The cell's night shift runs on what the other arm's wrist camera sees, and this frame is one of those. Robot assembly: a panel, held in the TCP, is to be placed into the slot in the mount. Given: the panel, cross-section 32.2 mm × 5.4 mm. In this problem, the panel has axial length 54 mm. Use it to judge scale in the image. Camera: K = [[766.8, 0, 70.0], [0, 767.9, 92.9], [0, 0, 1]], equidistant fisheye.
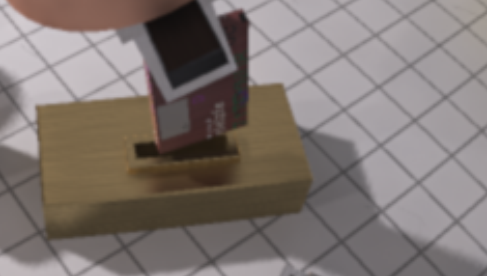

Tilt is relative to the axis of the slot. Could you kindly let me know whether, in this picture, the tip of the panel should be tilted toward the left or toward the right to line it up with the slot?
The tip should be tilted toward the left.
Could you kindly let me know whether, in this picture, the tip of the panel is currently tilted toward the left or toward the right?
The tip is tilted toward the right.
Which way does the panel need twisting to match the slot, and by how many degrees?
Clockwise, 10°
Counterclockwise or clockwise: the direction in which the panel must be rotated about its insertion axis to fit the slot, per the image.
clockwise
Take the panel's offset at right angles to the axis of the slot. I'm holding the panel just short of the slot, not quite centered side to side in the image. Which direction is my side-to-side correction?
Leftward.
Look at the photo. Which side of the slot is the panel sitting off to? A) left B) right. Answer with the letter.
B
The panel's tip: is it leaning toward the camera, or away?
away
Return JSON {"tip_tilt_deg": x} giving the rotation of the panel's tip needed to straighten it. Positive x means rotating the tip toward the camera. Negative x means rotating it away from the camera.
{"tip_tilt_deg": 4}
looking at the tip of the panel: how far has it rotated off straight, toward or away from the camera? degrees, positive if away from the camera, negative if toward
+4°
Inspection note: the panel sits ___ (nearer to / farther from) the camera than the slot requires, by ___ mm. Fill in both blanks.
Farther from, 2 mm
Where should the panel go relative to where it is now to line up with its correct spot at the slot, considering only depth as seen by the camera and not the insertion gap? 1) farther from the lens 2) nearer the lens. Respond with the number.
2
